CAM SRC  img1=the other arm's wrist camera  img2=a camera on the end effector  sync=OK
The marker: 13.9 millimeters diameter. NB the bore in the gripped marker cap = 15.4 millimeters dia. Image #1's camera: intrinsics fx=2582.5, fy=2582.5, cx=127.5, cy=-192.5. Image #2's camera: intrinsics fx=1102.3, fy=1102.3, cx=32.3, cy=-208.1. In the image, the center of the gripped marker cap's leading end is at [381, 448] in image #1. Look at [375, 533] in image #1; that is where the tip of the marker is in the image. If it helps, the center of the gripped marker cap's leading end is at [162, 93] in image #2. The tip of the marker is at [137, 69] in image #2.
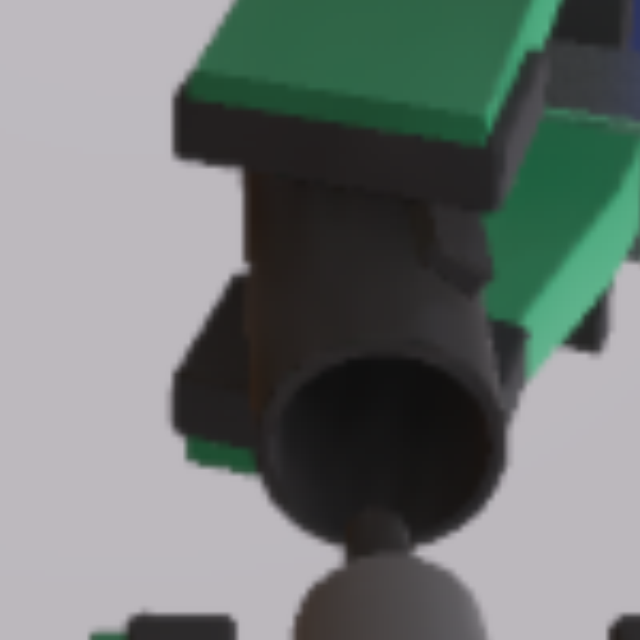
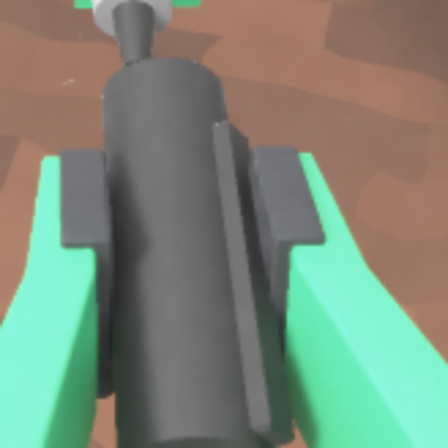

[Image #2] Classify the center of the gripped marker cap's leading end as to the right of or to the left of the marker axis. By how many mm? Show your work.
Leading end at [162, 93], marker at [137, 69]
Gap along the axis ≈ 5.0 mm
Pushed straight on, it lands at [159, 65]
Its miss has a component of 22.6 px right
Scale that way ≈ 6.61 px/mm
Offset = 22.6 / 6.61 = 3.4 mm
Final answer: 3.4 mm right
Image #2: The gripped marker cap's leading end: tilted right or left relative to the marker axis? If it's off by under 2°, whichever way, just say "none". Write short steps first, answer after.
Leading end at [162, 93]
30 mm back along its center line: [180, 292]
If it were straight, that would be at [182, 294]
The difference has a component of 1.8 px left
At about 7.91 px/mm, that's 1.8 / 7.91 = 0.2 mm
Its rear end leans asin(0.2 / 30) = 0° that way
Final answer: none
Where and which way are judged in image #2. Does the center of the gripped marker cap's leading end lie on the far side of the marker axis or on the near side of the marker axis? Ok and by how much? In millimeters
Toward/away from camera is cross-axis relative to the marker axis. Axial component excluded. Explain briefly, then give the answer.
Image #2: leading end at [162, 93], marker at [137, 69]
Image #1: leading end at [381, 448], marker at [375, 533]
Let g be the gap along the axis, d the offset away from image #2's camera, and s the offset to the right in image #2
s ≈ 3.4 mm
In image #2 it looks 3.8 mm out along the axis: 0.81 g + 0.59 d - 0.01 s = 3.8
In image #1 it looks 1.2 mm across the axis (right is positive): -0.97 d + 0.23 s = 1.2
Solving: g = 5.0 mm, d = -0.4 mm
Final answer: 0.4 mm to the near side
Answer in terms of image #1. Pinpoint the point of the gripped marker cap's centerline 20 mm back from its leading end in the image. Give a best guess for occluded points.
[363, 297]
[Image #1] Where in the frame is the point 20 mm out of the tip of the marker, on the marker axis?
[354, 368]
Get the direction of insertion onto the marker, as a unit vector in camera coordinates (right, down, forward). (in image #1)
[-0.01, 0.36, -0.93]
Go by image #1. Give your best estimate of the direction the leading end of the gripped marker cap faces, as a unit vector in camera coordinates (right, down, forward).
[-0.02, 0.35, -0.94]
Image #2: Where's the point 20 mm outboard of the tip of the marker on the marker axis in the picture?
[147, 189]
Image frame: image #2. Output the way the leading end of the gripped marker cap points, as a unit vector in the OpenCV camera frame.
[0.01, -0.63, 0.78]
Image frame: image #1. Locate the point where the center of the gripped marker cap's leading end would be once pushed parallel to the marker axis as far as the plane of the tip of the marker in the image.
[387, 492]
